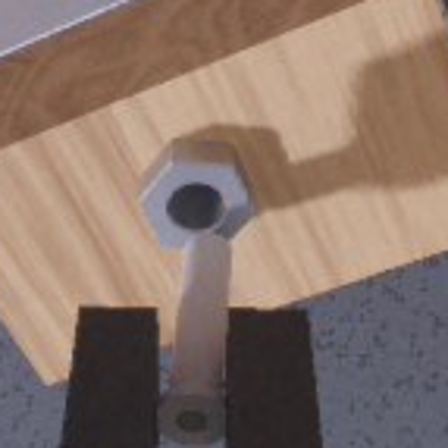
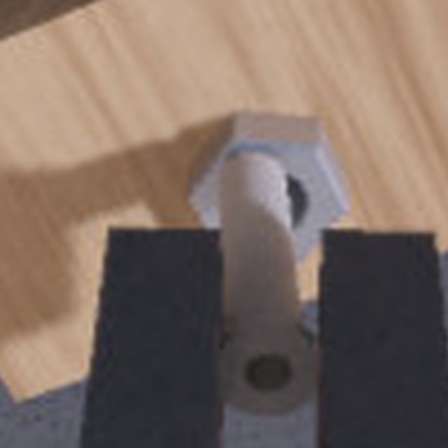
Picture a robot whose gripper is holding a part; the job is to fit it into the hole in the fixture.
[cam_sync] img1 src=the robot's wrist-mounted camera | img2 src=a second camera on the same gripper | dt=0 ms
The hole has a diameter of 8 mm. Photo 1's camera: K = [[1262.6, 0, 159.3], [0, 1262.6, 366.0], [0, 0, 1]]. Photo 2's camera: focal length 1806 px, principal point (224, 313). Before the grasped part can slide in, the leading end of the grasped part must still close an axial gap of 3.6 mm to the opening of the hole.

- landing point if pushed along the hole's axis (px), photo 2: (251, 164)
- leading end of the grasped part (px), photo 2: (251, 183)
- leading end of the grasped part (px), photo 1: (208, 252)

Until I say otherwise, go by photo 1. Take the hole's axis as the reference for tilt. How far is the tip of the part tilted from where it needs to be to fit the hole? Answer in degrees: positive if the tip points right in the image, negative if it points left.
+3°

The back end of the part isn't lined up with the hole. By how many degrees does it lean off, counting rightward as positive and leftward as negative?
-3°
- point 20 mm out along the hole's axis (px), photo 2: (266, 320)
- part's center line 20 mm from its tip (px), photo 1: (199, 348)
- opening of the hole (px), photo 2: (268, 204)
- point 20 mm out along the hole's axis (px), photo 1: (195, 294)
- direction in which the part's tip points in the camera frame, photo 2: [-0.03, -0.55, 0.84]
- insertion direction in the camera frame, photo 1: [0.03, -0.65, 0.76]

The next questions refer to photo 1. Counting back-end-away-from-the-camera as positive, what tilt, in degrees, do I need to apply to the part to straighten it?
-3 degrees
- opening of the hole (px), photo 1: (196, 208)
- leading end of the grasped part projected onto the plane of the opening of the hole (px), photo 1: (208, 237)
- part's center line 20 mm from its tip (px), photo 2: (260, 290)

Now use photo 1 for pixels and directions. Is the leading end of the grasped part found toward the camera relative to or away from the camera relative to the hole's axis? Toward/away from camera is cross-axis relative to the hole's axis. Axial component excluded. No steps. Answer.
away

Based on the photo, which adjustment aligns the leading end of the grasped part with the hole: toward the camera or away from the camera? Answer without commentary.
toward

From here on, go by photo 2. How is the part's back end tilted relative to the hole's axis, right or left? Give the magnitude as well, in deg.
3° right
